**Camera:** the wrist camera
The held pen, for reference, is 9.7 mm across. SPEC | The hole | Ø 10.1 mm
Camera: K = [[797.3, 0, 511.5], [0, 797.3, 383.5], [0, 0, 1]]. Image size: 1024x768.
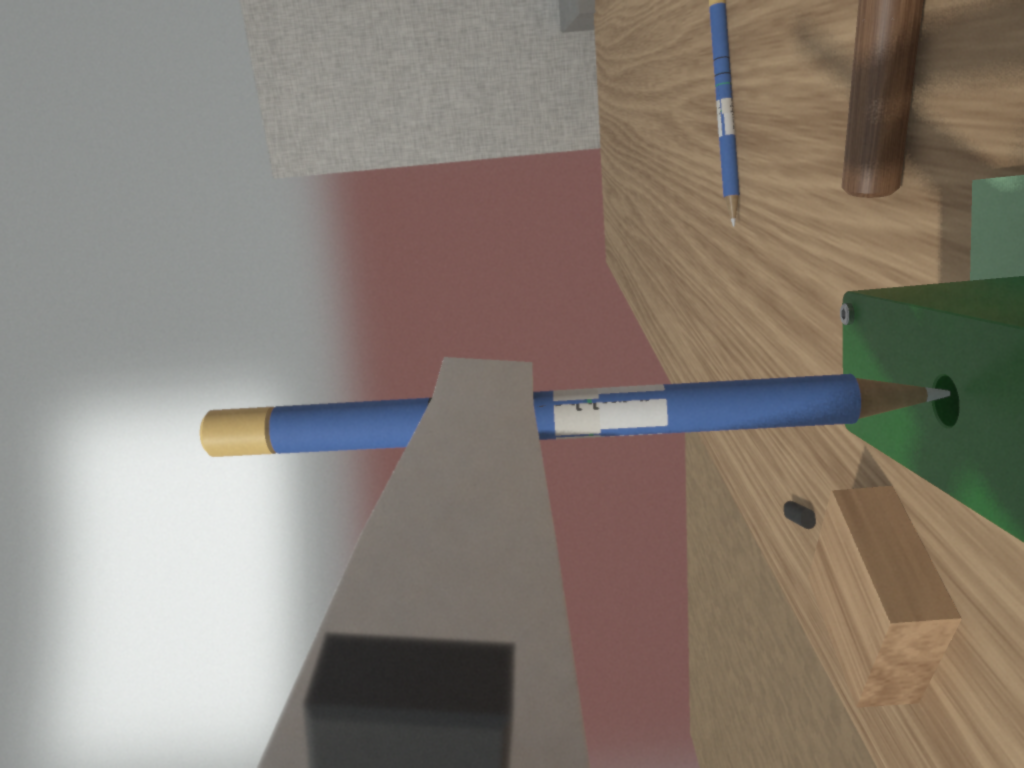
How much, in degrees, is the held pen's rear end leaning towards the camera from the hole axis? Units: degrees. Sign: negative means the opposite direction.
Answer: -2
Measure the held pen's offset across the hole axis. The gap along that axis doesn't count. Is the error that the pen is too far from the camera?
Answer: No
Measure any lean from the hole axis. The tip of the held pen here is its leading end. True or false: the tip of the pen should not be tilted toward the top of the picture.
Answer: False
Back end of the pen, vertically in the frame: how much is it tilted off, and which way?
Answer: 2°, up
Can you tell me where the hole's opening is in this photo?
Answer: [945, 401]
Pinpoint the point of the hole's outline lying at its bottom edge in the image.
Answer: [947, 426]
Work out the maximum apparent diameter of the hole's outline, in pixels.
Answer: 51 px
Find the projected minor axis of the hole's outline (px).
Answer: 26 px
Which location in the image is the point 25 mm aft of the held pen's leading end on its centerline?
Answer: [815, 400]
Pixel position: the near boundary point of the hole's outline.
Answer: [958, 400]
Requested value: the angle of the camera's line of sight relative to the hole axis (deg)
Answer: 64°
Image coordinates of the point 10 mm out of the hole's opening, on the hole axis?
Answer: [893, 405]
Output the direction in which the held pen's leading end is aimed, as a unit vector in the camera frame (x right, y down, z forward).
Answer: [1.00, -0.06, -0.07]
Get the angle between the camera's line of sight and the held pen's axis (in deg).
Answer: 65°
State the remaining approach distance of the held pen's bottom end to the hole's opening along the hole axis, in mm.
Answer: 1.5 mm
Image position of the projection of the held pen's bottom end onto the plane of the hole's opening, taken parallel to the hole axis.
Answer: [956, 392]
